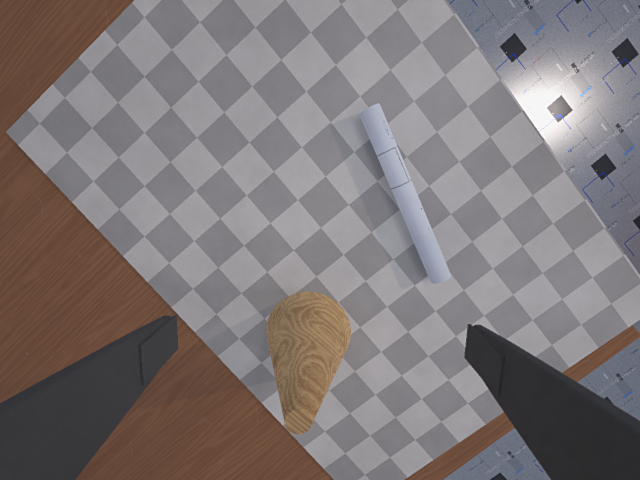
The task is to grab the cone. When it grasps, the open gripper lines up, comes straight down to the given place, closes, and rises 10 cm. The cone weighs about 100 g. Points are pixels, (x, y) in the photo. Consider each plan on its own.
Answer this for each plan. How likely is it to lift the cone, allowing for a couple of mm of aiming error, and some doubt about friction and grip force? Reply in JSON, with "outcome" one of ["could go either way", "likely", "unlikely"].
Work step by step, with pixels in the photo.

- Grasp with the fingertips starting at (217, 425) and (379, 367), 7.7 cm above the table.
Way in: clear.
The fingers overlap it by 2.6 cm from their tips.
Width at the pads: 2.8 cm
Once gripped, the pads press on it about 15° from head-on.
Weight: about 100 g
Center of mass: (306, 351), 0.3 cm horizontally from the middle of where it's gripped
The pads can hold that.
Answer: {"outcome": "likely"}

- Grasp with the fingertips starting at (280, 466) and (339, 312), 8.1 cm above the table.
Way in: clear.
The fingers overlap it by 2.2 cm from their tips.
Width at the pads: 2.6 cm
Once gripped, the pads press on it about 15° from head-on.
Weight: about 100 g
Center of mass: (306, 351), 0.4 cm horizontally from the middle of where it's gripped
The pads can hold that.
Answer: {"outcome": "likely"}
